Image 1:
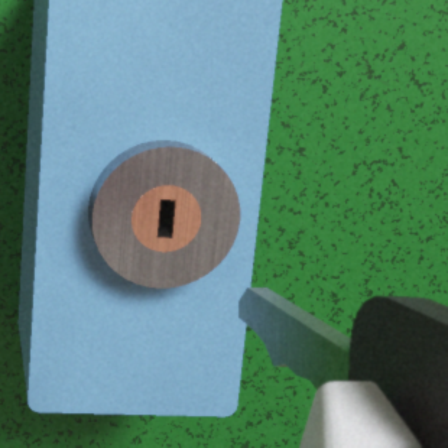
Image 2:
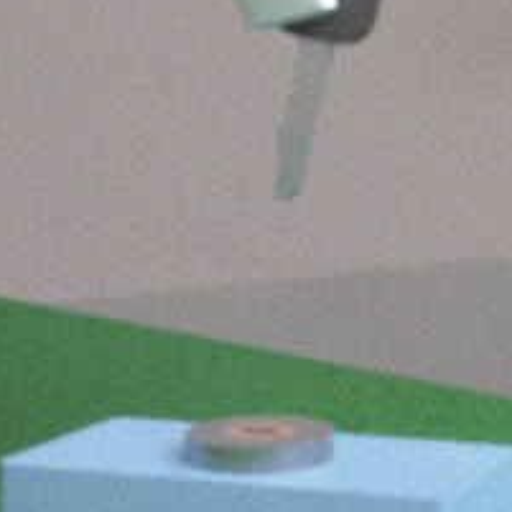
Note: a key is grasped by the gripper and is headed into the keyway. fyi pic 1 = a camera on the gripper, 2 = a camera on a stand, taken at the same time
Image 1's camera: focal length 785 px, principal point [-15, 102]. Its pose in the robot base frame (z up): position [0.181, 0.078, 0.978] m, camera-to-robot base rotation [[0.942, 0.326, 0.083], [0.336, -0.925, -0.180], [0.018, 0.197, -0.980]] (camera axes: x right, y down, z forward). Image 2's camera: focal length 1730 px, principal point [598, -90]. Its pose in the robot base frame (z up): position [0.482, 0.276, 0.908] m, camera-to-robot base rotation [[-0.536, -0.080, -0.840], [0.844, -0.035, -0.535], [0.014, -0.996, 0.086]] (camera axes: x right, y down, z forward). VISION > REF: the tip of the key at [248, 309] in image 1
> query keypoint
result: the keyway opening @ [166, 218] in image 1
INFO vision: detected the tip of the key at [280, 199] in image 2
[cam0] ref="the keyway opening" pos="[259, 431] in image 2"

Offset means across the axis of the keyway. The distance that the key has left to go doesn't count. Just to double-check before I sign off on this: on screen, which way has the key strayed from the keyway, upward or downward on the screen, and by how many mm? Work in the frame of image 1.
Upward, 3 mm
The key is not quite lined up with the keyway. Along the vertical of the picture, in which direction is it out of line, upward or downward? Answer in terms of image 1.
Upward
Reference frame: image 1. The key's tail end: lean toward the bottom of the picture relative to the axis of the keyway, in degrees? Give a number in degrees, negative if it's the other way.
-12
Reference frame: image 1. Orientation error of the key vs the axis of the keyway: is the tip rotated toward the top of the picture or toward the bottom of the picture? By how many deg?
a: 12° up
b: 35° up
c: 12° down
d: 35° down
c
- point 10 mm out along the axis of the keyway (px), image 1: [180, 238]
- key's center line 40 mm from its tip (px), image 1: [419, 433]
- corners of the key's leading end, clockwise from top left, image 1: [238, 301], [258, 301], [257, 317], [238, 317]
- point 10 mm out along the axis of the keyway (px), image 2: [261, 377]
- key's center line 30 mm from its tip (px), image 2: [313, 46]
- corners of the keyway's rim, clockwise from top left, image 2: [237, 431], [244, 428], [281, 430], [274, 433]
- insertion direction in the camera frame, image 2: [-0.01, 1.00, -0.09]
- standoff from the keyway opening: 44 mm
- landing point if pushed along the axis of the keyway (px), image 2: [273, 432]
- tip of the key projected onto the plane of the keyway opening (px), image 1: [168, 204]
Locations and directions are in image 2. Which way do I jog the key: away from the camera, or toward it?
away
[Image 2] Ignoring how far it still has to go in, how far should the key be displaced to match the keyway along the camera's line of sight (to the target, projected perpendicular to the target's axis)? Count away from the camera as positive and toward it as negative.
+1 mm
